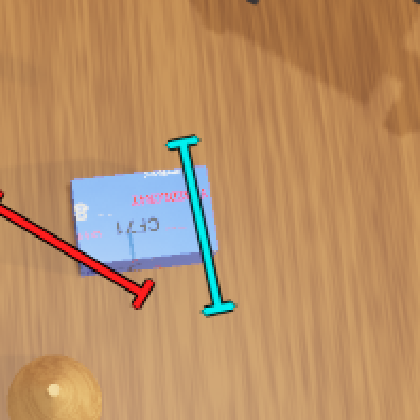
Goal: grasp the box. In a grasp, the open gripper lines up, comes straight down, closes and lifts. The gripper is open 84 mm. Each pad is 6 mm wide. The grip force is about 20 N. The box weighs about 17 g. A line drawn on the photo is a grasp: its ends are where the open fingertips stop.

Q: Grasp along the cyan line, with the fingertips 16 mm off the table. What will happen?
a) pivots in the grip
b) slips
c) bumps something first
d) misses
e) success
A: e
